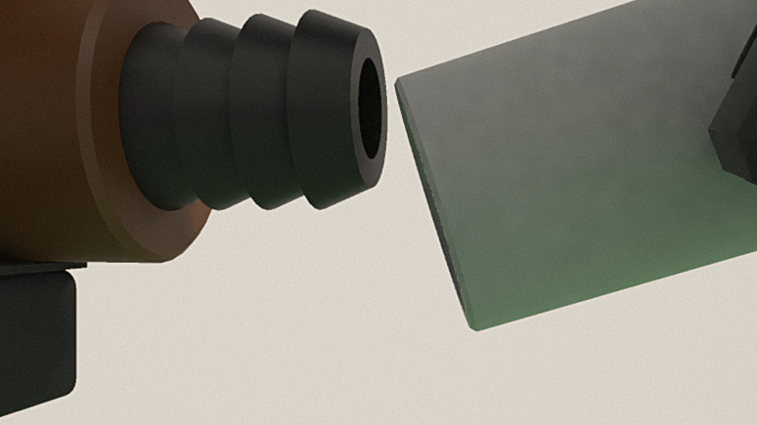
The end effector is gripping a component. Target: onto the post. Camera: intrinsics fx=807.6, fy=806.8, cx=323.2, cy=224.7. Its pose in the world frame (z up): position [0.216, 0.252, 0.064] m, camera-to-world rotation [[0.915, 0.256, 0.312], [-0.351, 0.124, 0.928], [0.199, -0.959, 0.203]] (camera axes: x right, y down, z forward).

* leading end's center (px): (431, 206)
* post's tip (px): (370, 108)
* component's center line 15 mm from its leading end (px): (669, 132)
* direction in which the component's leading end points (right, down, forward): [-0.95, 0.29, 0.10]
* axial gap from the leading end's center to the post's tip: 4.3 mm
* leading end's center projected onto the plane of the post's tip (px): (364, 206)
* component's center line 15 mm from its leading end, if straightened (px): (692, 204)
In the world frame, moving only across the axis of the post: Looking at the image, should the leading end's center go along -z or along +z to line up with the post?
+z
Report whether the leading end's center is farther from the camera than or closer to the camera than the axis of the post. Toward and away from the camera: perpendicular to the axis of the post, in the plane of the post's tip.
closer
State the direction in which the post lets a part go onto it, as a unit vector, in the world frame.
[-0.78, 0.61, -0.13]
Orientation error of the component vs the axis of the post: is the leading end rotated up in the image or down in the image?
down
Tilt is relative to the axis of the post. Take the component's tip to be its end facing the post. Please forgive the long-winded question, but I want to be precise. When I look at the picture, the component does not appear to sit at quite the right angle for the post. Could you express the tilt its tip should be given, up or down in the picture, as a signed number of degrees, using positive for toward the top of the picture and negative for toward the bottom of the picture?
+16°
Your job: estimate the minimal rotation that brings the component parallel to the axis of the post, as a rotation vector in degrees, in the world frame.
[12, 15, -6]
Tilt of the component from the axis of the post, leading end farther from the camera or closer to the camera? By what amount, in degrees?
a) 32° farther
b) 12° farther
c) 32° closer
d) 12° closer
d
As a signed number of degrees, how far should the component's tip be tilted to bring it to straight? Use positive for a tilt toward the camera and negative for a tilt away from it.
-12°
